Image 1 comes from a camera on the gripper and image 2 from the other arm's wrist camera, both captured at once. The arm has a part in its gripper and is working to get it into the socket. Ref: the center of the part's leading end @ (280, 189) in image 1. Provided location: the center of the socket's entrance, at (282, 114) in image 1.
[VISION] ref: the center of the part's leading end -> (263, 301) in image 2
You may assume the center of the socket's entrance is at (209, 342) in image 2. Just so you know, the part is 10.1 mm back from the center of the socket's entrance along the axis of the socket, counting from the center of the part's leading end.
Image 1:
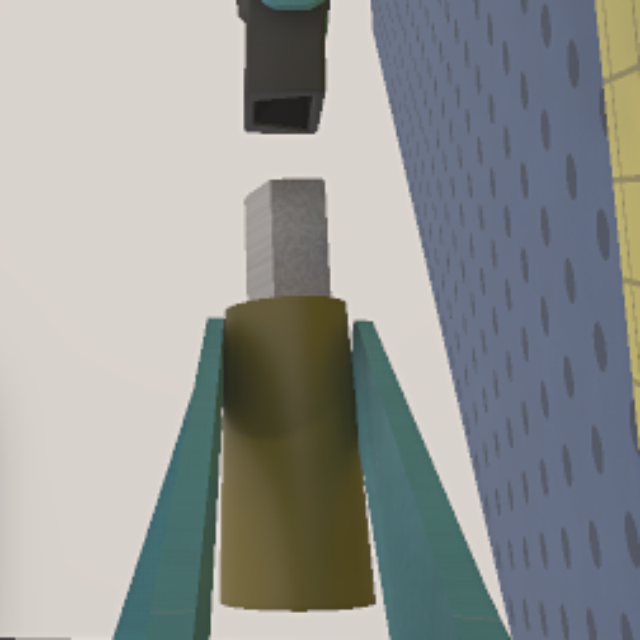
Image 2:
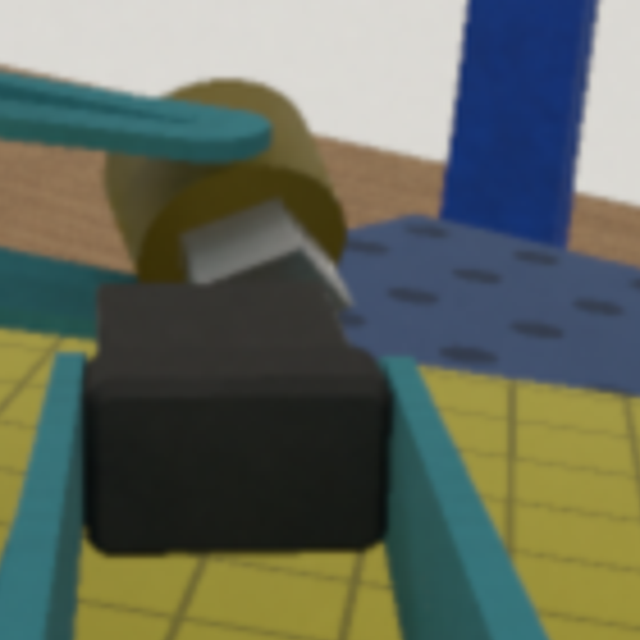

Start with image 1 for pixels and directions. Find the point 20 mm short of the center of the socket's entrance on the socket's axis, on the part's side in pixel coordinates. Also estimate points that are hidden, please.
(282, 246)
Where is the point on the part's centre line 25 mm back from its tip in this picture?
(286, 357)
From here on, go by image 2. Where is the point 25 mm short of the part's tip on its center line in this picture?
(235, 231)
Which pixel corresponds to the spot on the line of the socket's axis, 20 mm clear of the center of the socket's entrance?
(193, 269)
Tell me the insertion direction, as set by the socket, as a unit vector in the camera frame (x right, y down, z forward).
[0.05, 0.23, -0.97]
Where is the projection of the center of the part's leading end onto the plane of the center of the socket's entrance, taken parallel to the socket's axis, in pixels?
(275, 340)
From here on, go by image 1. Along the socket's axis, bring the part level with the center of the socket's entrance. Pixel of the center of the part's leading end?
(280, 126)
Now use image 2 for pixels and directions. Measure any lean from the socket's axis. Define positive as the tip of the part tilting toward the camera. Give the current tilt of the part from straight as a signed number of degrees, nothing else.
2
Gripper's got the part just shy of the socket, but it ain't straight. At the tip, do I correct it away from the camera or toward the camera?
Away
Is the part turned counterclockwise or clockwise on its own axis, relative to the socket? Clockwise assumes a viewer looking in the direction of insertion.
clockwise
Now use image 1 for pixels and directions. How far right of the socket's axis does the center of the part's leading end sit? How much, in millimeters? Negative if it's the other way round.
0
